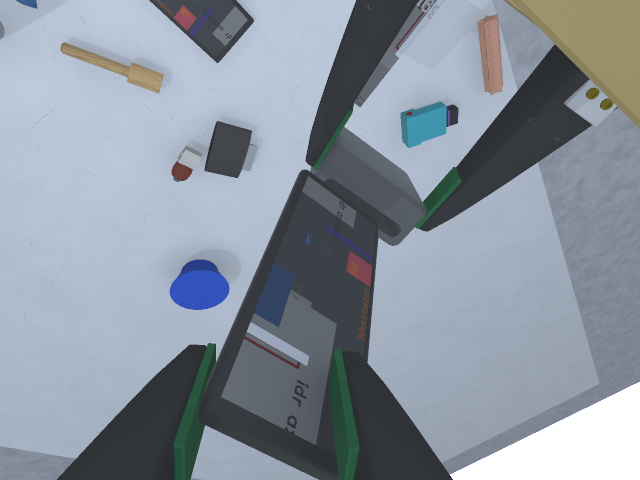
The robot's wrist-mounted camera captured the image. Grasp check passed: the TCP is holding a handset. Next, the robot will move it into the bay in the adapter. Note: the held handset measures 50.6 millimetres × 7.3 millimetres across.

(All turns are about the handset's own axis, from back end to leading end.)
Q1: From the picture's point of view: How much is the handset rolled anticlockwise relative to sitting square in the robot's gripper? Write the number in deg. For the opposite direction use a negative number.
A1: -30
